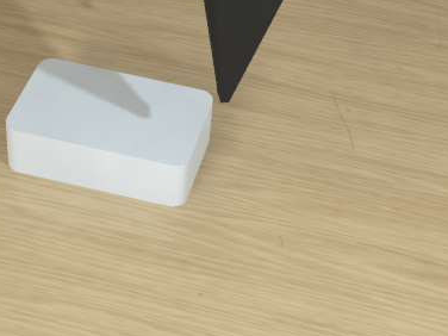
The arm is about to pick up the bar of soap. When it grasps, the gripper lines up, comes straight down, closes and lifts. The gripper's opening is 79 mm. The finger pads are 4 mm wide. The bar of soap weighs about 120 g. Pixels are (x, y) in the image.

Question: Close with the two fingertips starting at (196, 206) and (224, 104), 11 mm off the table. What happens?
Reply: A finger catches its edge, and pushes it aside.
